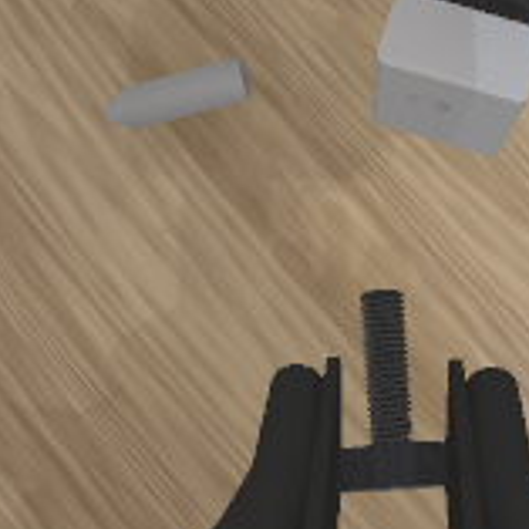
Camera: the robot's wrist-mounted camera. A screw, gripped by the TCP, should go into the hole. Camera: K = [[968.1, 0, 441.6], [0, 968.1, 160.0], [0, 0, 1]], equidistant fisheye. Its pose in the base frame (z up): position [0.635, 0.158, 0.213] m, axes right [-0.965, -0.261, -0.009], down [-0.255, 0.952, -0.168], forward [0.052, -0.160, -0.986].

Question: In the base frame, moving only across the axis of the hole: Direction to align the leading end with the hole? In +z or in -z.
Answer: -z
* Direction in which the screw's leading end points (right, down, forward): [-0.08, -0.93, 0.36]
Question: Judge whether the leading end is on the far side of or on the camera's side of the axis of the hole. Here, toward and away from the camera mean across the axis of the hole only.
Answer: Camera's side
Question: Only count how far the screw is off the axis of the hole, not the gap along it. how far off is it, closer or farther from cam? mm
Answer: closer, 8.3 mm
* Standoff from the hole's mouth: 26.1 mm
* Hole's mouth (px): [428, 103]
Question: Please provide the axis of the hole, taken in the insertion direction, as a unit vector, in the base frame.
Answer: [0.00, -0.99, -0.13]
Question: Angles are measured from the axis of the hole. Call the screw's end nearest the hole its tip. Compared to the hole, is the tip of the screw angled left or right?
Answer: Left.
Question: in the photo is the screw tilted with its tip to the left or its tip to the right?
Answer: left
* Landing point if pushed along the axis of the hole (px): [442, 82]
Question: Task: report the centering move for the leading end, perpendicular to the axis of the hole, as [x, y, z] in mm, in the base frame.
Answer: [1.6, 1.1, -8.1]
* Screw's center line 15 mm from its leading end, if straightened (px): [344, 424]
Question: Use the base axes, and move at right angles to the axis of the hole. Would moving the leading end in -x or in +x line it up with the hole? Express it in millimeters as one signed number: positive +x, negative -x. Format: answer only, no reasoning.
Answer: 1.6
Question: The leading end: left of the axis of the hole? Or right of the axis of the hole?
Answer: Right
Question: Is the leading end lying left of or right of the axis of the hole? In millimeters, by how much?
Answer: 0.9 mm right
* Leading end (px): [381, 294]
